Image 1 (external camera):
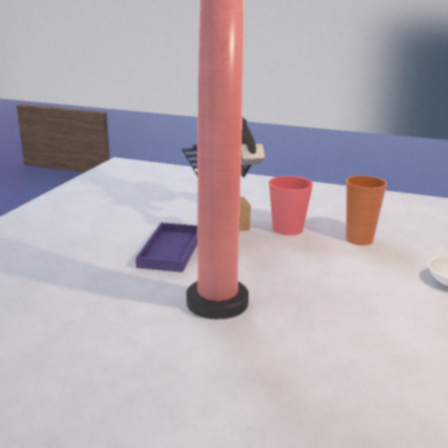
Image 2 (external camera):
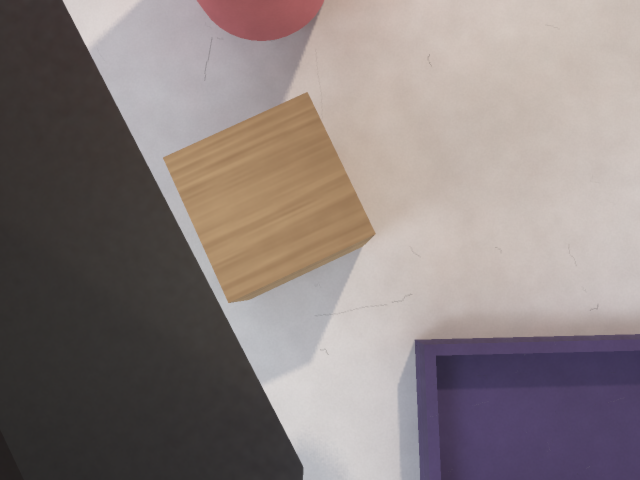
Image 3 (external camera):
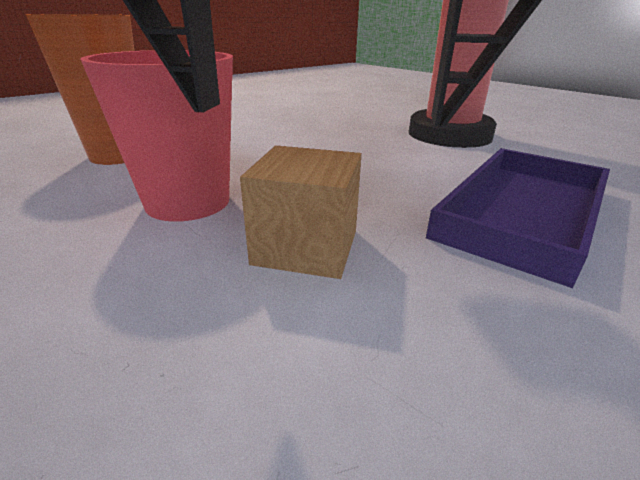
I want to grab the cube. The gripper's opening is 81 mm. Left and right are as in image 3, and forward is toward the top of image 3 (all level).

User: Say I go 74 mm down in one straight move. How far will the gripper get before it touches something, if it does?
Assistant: All the way
